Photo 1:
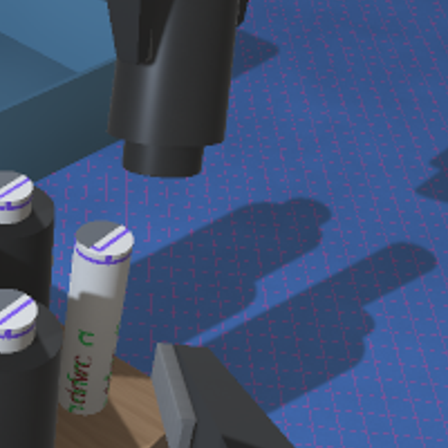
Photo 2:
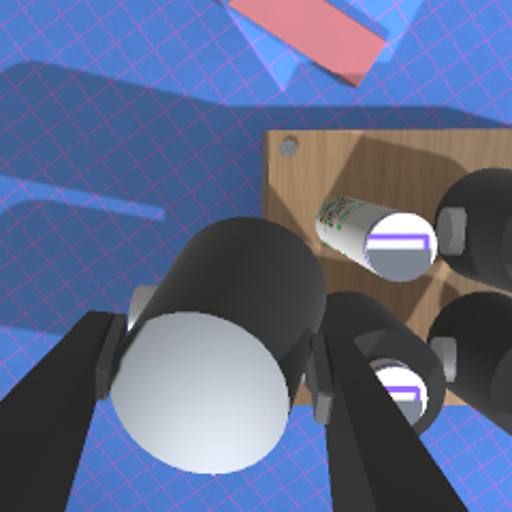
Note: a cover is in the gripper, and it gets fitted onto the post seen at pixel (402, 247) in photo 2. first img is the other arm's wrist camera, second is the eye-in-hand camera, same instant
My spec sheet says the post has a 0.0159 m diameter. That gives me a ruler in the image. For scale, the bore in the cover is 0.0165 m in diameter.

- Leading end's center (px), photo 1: [160, 168]
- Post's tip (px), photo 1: [104, 237]
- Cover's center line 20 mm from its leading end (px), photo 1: [169, 100]
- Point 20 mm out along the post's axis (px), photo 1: [112, 177]
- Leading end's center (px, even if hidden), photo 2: [255, 274]
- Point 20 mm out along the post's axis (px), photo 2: [430, 259]
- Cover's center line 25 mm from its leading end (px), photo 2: [233, 320]
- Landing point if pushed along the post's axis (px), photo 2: [254, 271]
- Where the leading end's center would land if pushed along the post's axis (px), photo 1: [158, 180]
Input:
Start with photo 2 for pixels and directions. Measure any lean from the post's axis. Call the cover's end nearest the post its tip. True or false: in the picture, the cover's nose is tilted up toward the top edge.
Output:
True
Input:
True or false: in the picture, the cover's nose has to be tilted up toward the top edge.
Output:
False
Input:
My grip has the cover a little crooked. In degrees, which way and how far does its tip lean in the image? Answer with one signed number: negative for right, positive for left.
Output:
-16°
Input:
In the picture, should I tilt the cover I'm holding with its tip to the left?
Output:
Yes
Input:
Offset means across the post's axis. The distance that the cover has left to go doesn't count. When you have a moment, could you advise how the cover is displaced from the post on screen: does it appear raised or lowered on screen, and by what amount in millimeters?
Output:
Lowered, 5.5 mm
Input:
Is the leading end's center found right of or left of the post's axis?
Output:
Left
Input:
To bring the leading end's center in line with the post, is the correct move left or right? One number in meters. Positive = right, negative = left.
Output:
0.0335
